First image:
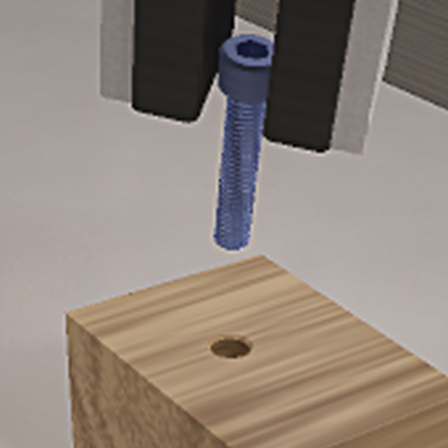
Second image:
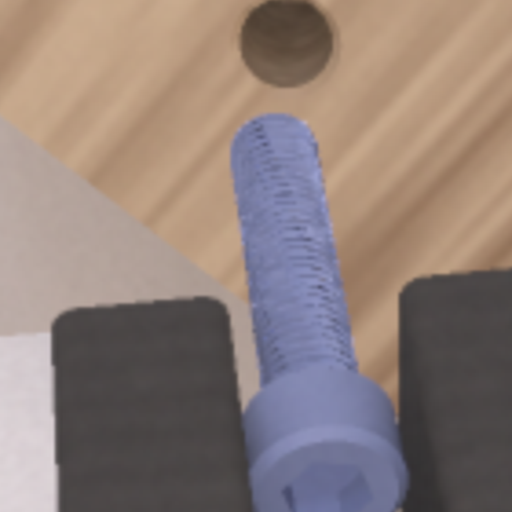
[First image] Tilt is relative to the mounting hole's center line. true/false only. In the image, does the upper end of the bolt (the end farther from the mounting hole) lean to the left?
false
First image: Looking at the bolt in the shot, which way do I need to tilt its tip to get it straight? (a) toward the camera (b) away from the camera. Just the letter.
a
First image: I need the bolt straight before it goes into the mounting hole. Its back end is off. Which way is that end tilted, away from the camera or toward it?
Toward the camera.
